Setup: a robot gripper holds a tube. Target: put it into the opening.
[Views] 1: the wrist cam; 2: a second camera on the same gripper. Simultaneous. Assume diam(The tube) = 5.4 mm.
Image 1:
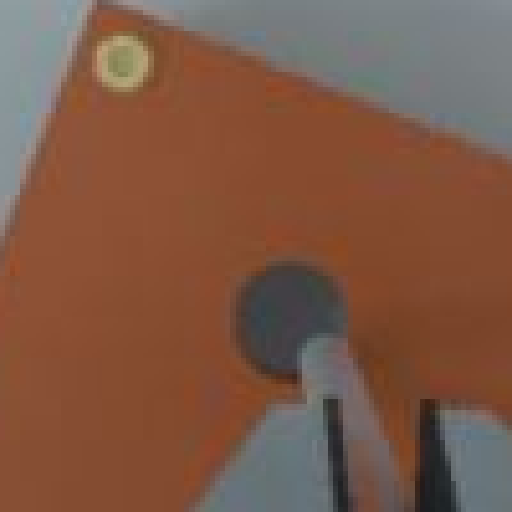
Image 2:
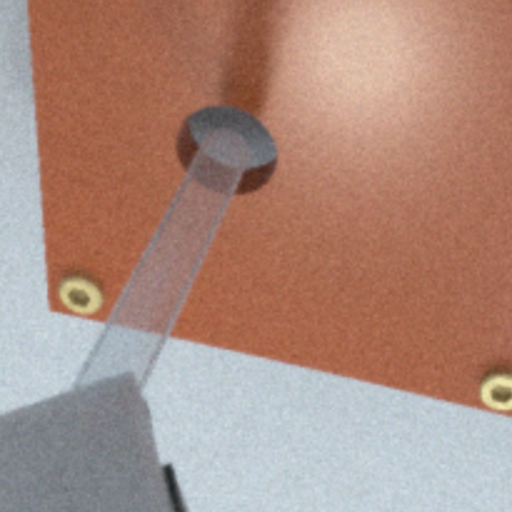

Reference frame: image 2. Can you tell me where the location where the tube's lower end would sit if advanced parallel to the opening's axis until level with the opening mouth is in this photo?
(238, 123)

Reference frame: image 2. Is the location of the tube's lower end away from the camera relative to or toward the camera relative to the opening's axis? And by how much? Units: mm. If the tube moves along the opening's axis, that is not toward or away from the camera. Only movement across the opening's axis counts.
Toward, 4.4 mm

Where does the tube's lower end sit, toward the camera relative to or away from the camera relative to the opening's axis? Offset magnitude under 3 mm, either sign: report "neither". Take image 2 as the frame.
Toward

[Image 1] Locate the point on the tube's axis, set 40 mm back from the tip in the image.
(361, 476)

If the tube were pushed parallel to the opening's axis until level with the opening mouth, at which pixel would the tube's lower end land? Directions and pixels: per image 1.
(324, 349)

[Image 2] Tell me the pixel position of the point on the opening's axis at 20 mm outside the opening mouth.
(183, 247)

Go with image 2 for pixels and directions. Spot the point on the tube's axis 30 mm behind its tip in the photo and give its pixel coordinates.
(148, 306)

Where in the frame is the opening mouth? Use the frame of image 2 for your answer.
(226, 151)

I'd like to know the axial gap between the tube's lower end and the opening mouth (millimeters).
6.3 mm

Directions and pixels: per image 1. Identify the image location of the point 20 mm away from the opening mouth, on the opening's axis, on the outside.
(291, 362)

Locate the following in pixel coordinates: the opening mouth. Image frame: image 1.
(291, 322)

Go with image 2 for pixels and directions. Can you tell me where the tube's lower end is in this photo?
(226, 150)

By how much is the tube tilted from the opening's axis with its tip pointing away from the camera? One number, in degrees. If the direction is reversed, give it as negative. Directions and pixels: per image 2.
2

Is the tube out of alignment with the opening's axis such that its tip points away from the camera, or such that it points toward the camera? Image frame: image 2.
Away

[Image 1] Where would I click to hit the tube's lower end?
(326, 362)
